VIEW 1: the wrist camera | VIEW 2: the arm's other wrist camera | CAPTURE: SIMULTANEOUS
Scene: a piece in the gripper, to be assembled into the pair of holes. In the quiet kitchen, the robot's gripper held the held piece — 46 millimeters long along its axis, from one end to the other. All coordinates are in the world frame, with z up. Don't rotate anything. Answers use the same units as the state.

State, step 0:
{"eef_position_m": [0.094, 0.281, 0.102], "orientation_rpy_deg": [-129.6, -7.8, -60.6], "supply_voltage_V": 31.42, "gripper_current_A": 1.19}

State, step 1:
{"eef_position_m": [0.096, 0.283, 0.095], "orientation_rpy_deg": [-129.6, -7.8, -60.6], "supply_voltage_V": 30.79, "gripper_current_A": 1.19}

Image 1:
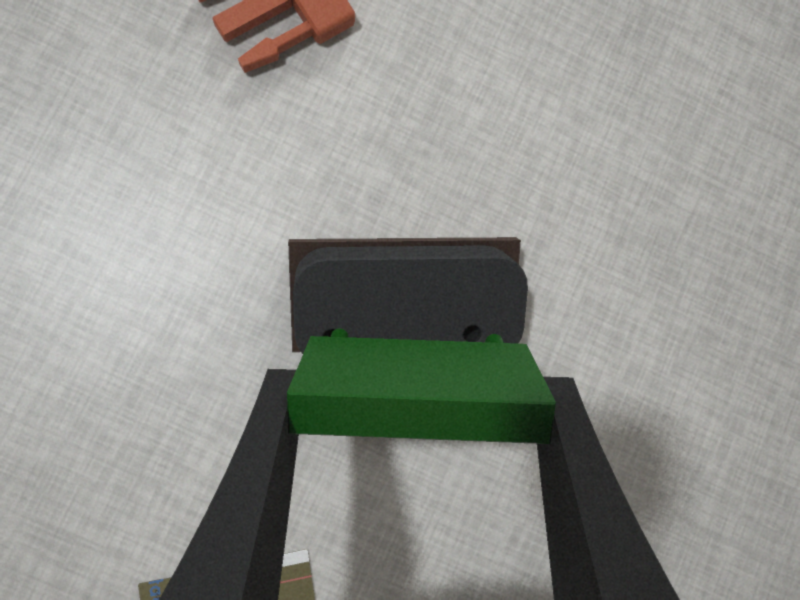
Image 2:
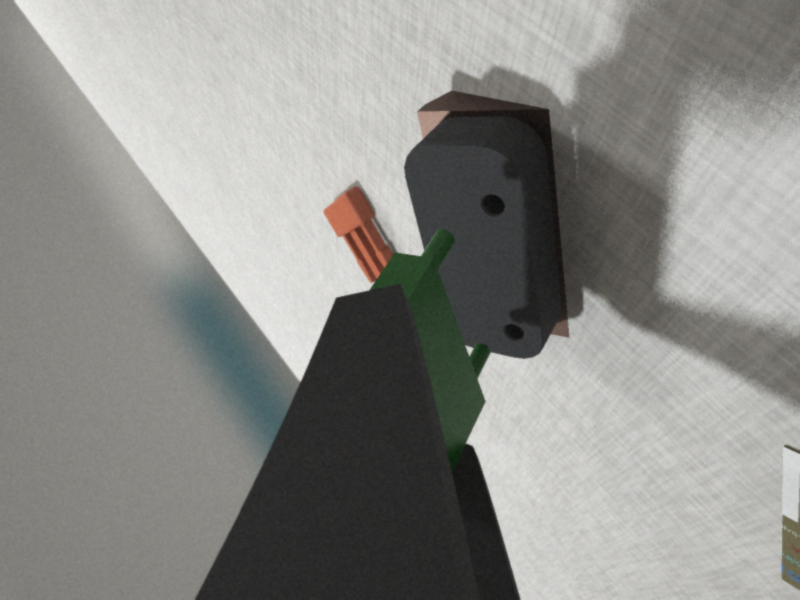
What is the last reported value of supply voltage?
30.79 V
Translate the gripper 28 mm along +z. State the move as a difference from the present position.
[0.000, 0.000, 0.028]
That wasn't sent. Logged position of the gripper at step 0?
[0.094, 0.281, 0.102]
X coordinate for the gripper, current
0.096
